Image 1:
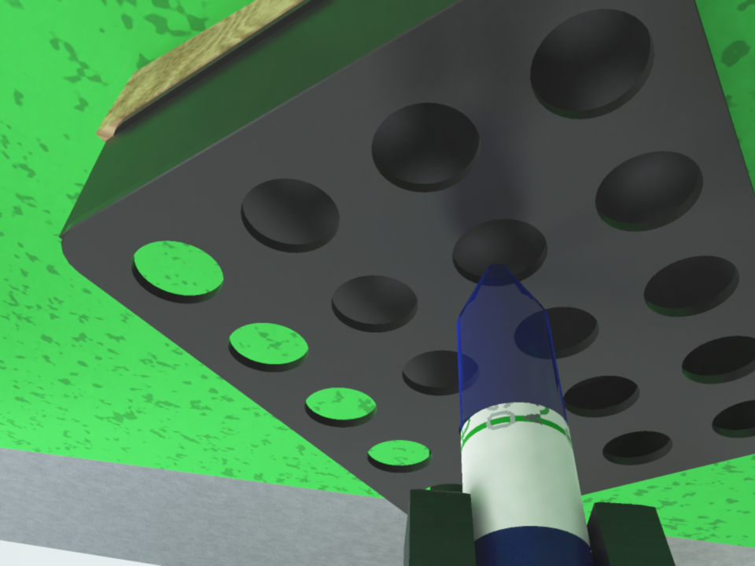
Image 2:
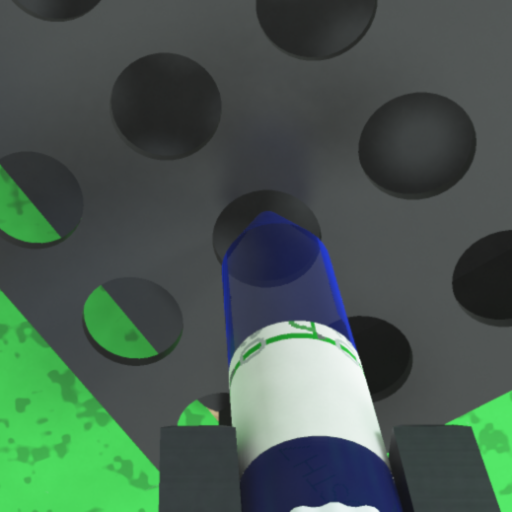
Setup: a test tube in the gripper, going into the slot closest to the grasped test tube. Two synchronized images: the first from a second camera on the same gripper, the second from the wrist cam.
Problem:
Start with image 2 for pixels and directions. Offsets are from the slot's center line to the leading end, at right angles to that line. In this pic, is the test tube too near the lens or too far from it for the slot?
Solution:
Too near
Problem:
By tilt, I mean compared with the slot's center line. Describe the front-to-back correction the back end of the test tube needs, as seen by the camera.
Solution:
Leaning toward the camera
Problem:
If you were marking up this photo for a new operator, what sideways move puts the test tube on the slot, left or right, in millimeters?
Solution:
Left, 0.7 mm
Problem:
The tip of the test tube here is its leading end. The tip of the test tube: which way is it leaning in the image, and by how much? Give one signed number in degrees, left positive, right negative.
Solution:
2°
